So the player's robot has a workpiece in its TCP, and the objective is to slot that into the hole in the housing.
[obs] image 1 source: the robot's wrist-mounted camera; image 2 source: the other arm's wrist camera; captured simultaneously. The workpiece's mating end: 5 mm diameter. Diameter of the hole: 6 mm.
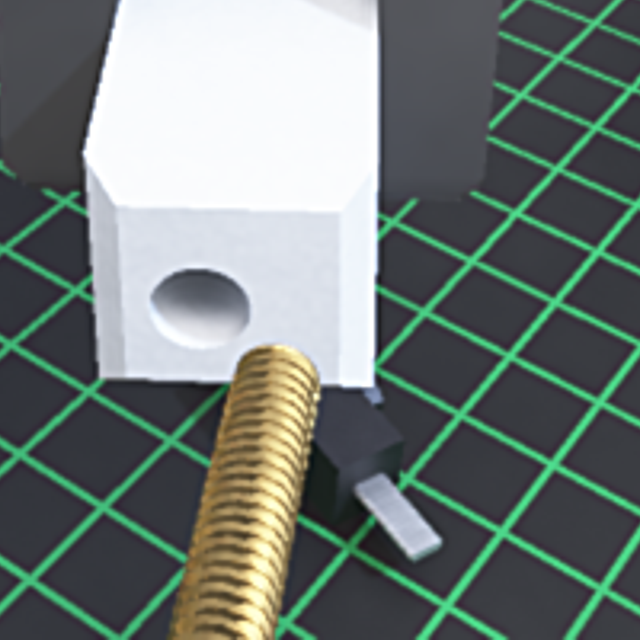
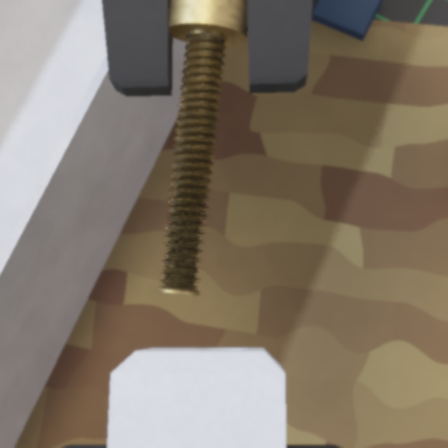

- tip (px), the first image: (277, 376)
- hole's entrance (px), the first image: (200, 308)
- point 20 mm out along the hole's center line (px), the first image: (165, 581)
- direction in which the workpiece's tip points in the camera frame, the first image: [0.15, -0.39, 0.91]
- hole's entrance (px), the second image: (221, 349)
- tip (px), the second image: (178, 293)
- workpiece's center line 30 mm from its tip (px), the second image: (207, 34)
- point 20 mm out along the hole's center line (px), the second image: (223, 168)
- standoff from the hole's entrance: 5.9 mm
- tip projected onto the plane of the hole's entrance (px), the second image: (176, 349)
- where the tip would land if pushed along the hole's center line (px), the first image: (282, 306)
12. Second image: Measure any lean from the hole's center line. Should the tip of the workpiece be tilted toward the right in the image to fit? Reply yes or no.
yes
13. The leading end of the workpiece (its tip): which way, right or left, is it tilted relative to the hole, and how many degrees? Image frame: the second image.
Left, 5°
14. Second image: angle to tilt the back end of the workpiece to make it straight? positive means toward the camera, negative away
-4°
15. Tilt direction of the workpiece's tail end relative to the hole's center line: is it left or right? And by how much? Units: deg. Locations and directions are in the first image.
left, 6°
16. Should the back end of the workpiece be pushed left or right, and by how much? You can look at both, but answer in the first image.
Right, 6°
